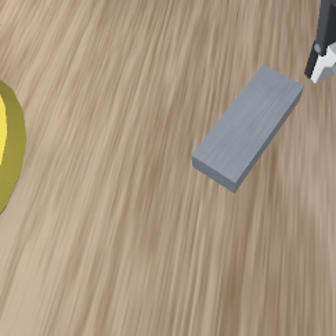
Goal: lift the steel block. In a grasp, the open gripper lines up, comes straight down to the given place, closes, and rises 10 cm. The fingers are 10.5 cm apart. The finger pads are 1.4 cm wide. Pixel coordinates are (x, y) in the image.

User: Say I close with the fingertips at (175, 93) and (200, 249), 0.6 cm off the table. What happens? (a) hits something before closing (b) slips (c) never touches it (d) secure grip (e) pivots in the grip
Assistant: b
